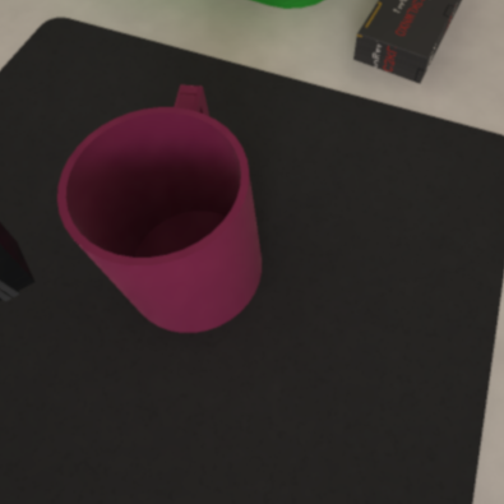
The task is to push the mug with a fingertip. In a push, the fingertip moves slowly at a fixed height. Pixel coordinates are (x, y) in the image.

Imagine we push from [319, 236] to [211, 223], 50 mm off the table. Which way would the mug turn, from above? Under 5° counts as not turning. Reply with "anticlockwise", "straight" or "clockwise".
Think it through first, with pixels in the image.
In the image, it goes mostly left.
The center of mass is at [183, 226]. Projected to the push's height, it's at [181, 220].
The push's line passes through the center of mass.
Pushing left, through the center of mass, slides it with almost no turn.
Answer: straight
